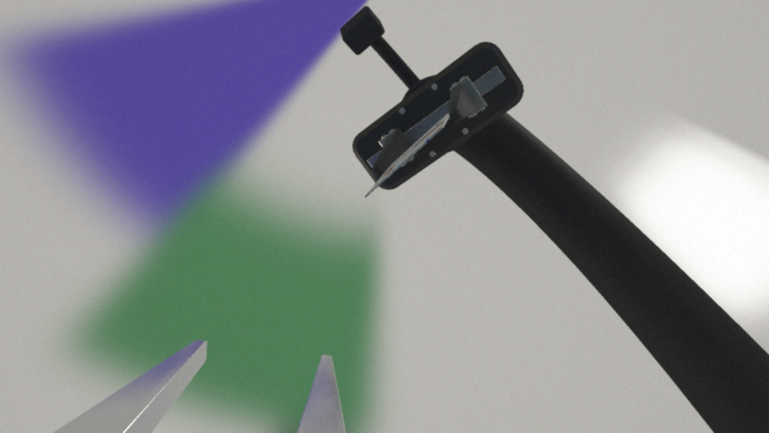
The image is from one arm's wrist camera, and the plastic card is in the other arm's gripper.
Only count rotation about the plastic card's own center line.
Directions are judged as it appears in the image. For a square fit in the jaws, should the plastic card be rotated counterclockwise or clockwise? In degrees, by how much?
7° clockwise

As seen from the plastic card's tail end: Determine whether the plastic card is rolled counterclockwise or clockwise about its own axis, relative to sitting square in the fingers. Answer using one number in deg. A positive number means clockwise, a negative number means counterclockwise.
7

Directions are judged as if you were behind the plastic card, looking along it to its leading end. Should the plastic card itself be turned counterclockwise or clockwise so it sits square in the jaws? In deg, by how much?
7° counterclockwise

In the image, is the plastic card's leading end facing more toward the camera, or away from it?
toward
